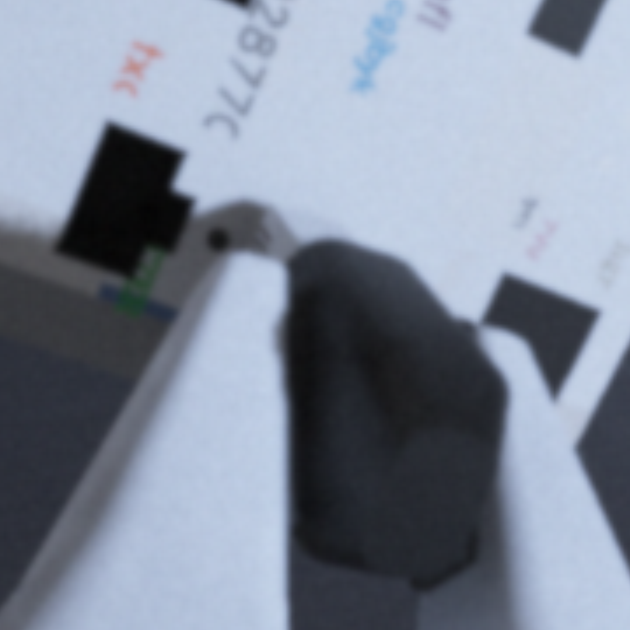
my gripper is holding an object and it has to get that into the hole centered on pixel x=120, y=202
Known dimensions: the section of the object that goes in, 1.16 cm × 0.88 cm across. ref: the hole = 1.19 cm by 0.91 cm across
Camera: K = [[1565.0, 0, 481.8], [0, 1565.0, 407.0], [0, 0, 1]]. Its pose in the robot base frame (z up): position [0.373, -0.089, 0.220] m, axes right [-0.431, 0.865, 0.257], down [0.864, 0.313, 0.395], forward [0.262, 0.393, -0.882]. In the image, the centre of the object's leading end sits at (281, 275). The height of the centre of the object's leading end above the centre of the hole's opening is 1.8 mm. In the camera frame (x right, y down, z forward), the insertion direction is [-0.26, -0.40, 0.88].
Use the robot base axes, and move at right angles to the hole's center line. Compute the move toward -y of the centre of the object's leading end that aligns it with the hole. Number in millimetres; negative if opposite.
14

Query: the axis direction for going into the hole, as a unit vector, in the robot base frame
[0.00, 0.00, -1.00]

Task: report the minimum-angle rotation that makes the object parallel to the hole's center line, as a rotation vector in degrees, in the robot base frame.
[5, 0, 0]

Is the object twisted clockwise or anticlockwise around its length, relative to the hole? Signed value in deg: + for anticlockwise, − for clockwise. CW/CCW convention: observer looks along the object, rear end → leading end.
2.4

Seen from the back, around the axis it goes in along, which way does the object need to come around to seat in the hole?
Clockwise

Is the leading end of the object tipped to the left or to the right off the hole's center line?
left

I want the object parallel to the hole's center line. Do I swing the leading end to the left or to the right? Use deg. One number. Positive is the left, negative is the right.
-4.0

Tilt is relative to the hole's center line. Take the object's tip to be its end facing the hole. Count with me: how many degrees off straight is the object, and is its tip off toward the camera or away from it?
3.3 degrees, toward the camera.

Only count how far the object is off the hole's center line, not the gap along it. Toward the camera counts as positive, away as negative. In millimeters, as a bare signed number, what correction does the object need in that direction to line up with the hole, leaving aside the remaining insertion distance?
9

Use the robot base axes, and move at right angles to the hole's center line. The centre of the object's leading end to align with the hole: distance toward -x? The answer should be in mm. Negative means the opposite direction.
0

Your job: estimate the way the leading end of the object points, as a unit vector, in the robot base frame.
[0.00, -0.09, -1.00]

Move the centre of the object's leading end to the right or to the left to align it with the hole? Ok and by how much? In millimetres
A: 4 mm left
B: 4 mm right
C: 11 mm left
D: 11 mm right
C

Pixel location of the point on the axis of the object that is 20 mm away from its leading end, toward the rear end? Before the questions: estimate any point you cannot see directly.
(343, 371)

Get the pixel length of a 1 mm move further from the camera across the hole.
12.1

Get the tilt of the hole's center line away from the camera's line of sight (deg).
16.3°

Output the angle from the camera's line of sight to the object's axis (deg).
24.5°

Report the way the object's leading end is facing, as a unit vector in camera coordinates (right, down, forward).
[-0.34, -0.42, 0.84]

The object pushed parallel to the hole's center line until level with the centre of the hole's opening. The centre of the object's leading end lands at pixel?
(278, 268)
